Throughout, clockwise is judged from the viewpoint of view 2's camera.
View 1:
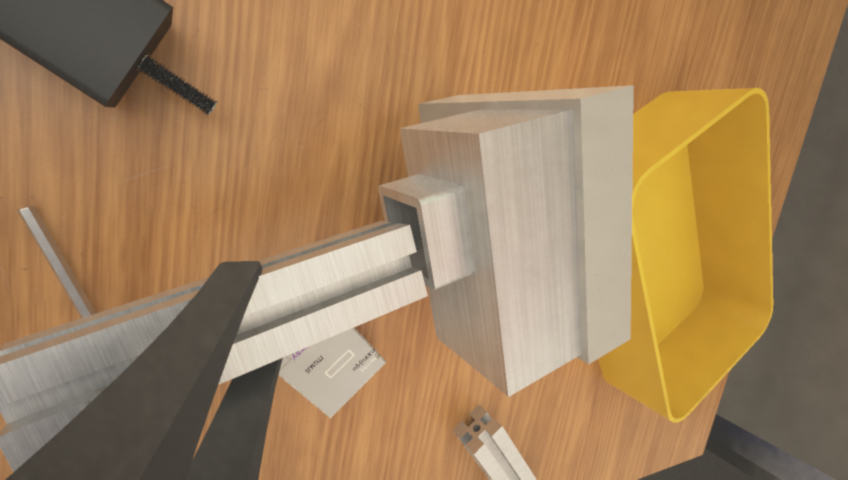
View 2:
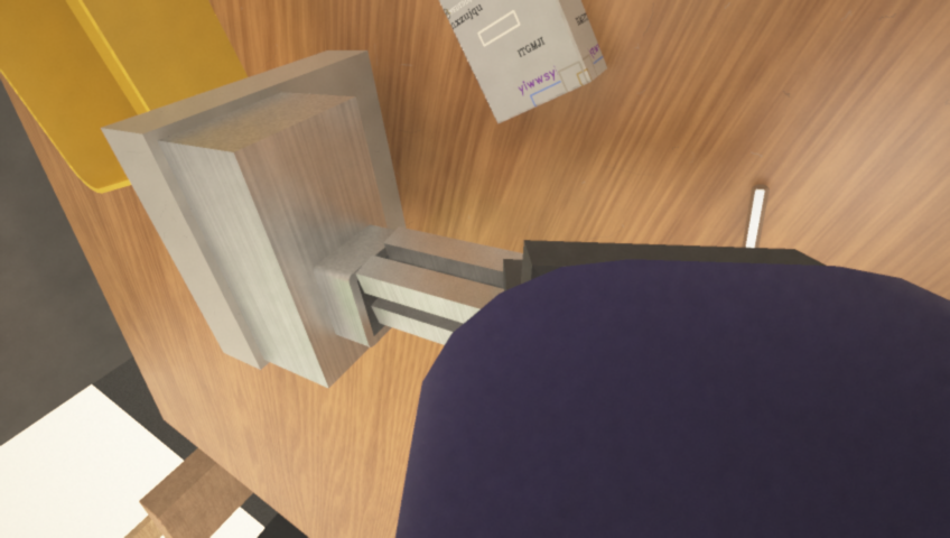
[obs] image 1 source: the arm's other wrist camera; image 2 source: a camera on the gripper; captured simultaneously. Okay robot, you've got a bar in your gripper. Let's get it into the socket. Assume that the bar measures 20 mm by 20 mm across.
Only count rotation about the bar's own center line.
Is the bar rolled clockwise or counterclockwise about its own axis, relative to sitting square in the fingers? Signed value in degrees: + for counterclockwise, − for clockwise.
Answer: 25
